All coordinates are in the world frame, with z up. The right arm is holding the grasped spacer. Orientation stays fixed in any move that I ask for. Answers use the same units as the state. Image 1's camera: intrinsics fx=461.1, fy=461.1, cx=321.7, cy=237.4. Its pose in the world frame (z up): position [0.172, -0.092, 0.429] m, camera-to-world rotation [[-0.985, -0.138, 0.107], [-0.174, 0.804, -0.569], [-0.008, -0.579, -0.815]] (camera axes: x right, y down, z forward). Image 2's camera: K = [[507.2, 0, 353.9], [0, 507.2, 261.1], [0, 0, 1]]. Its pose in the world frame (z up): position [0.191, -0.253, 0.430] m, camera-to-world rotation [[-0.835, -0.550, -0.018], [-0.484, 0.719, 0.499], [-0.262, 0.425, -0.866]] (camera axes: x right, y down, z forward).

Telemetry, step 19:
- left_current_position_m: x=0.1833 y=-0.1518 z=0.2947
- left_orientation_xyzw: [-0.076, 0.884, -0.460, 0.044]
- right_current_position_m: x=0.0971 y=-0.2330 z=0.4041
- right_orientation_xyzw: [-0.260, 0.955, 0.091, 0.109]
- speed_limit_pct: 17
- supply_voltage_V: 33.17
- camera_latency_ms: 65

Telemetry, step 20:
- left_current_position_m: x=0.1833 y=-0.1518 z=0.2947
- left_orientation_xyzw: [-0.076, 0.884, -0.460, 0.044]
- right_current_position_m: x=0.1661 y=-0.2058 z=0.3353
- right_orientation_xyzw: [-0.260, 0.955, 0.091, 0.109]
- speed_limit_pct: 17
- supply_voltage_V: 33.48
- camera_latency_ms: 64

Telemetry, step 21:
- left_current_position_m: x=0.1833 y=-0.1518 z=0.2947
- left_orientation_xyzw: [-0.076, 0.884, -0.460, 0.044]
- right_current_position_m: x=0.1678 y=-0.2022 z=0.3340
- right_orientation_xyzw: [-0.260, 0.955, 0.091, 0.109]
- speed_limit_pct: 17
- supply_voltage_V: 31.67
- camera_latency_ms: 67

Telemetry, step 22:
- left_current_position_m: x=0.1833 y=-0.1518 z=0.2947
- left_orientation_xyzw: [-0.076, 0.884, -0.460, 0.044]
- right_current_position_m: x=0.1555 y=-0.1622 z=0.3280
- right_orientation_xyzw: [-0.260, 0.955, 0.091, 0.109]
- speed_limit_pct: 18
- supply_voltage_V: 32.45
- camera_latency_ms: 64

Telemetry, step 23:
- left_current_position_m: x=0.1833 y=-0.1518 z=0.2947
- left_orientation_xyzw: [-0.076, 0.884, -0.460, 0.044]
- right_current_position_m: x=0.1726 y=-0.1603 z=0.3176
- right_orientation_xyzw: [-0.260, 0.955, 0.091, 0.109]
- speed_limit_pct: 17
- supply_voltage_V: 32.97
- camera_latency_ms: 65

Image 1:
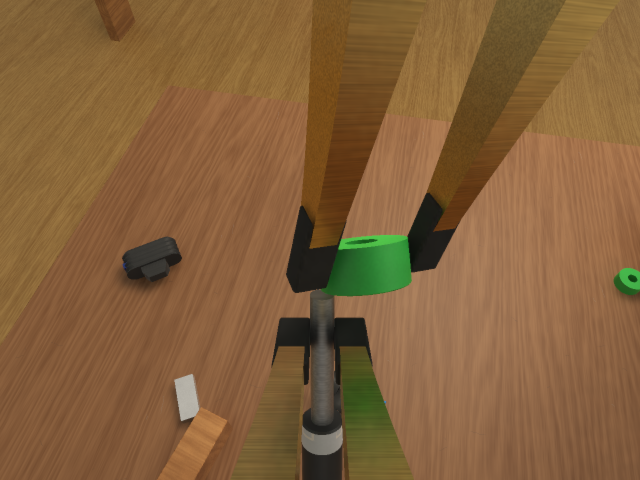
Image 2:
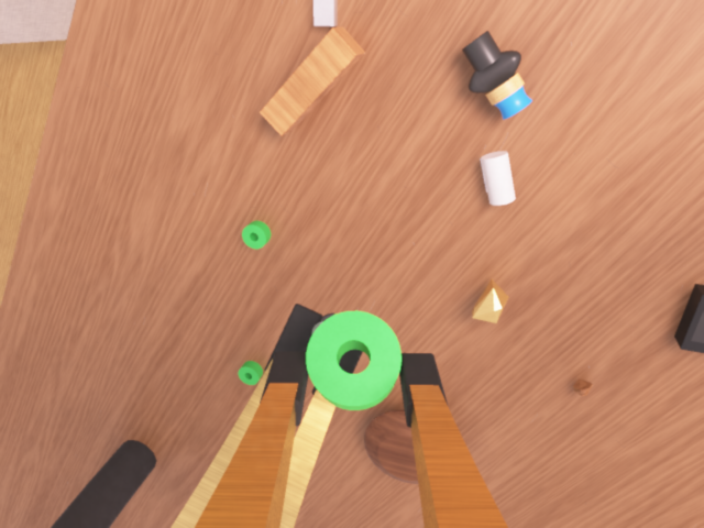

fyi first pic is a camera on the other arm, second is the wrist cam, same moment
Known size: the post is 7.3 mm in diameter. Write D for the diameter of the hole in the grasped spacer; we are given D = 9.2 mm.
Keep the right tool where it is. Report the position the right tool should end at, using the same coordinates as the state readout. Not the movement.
x=0.1726 y=-0.1603 z=0.3176

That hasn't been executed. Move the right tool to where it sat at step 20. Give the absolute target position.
x=0.1661 y=-0.2058 z=0.3353

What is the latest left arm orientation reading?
[-0.076, 0.884, -0.460, 0.044]
